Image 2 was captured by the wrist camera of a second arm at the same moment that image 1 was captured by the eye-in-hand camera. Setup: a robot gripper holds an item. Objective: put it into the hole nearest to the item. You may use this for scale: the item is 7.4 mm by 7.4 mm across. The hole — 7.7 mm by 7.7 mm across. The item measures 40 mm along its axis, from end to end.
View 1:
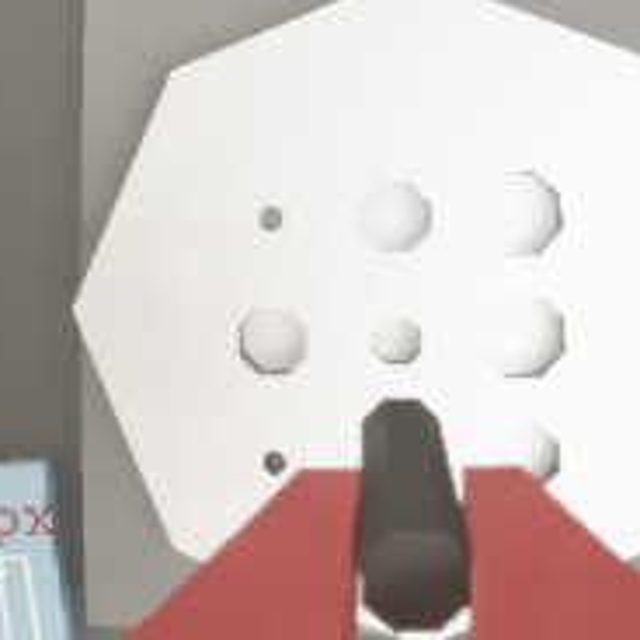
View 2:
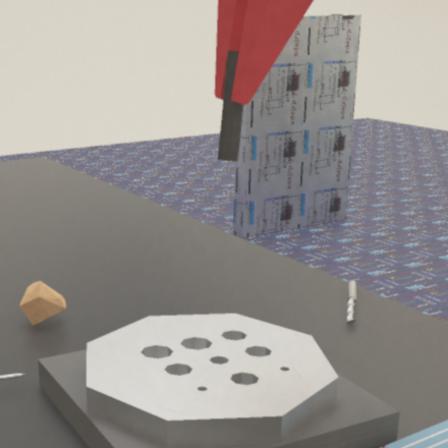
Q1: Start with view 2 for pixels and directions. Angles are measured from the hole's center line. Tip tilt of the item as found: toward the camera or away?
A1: As found, the tip is tilted 5° toward the camera.
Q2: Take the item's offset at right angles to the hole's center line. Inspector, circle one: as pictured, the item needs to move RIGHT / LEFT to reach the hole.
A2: Left
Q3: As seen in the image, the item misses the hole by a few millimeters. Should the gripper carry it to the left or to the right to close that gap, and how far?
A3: To the left, 1.5 mm
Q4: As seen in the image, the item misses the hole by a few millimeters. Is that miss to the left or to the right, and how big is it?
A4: To the right, 1.5 mm
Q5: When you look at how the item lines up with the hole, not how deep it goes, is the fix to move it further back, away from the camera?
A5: No
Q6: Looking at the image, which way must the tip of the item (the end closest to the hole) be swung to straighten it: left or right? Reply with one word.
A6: right
